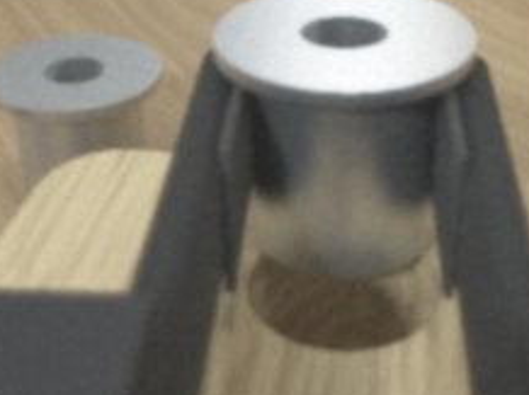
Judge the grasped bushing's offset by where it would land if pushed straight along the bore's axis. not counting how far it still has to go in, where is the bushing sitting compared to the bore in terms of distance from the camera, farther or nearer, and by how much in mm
farther, 10.1 mm

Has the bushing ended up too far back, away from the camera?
Yes
